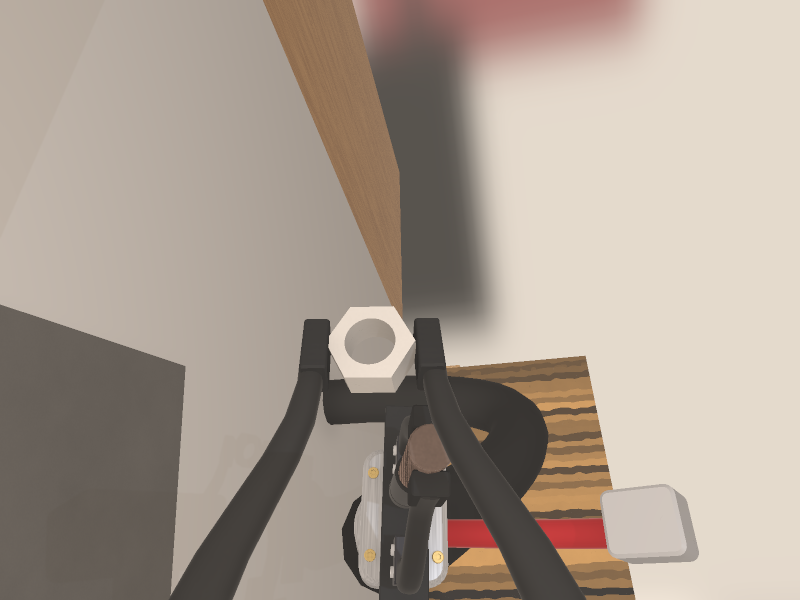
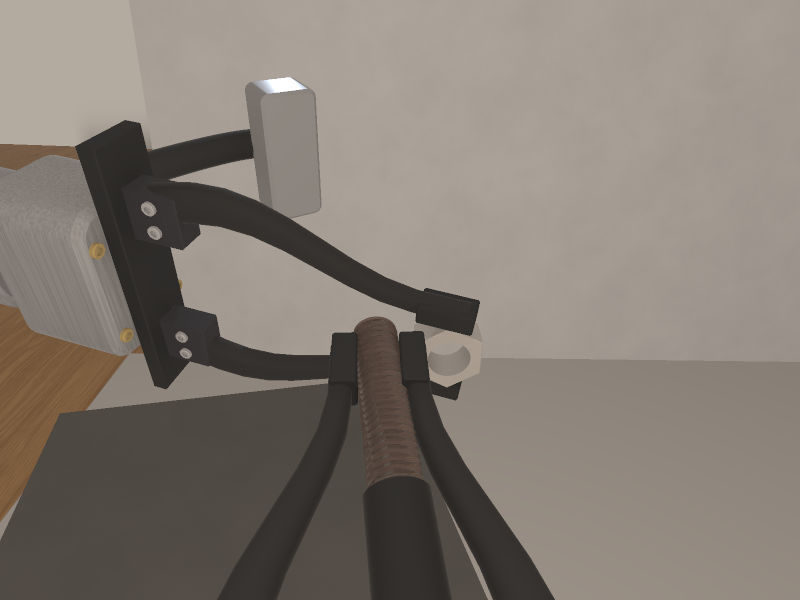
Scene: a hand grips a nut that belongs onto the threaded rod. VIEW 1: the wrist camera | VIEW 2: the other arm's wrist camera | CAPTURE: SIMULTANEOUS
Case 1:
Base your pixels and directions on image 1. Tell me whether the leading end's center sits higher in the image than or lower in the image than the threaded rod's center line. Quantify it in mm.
higher, 22.2 mm

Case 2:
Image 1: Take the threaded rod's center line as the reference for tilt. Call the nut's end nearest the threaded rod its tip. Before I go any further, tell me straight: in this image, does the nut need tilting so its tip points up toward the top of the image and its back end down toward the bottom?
Yes

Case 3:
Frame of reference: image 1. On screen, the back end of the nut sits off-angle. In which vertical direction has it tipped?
Up

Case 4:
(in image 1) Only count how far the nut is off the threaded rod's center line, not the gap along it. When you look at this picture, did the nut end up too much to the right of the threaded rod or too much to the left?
left

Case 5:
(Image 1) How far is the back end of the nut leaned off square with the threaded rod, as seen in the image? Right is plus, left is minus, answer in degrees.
-7.7°

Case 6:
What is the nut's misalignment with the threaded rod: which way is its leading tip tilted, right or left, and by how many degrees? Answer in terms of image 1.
Right, 7.7 degrees

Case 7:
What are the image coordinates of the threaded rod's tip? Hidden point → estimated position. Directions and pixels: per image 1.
(431, 446)

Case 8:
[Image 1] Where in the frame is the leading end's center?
(375, 358)

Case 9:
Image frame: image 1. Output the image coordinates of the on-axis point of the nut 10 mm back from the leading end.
(370, 341)

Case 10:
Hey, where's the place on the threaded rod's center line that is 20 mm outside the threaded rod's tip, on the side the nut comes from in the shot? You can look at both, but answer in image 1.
(441, 429)

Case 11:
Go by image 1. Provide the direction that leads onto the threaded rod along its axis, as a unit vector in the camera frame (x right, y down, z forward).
[-0.05, 0.41, 0.91]

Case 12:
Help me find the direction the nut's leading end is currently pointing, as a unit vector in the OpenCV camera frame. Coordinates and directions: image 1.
[0.09, 0.50, 0.86]

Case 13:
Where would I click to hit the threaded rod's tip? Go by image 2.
(374, 331)

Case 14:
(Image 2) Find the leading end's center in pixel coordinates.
(449, 359)

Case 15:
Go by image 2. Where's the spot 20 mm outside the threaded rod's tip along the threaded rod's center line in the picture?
(368, 285)

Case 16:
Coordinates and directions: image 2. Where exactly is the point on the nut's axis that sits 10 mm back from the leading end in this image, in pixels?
(445, 339)

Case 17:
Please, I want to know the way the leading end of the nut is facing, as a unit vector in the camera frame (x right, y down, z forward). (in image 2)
[0.03, 0.55, -0.84]

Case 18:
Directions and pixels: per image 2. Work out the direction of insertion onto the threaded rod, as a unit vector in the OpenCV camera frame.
[0.12, 0.65, -0.75]

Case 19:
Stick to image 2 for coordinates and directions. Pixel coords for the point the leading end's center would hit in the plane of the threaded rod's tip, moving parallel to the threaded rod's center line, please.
(450, 363)

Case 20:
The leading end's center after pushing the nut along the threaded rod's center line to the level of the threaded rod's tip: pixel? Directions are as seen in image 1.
(375, 360)
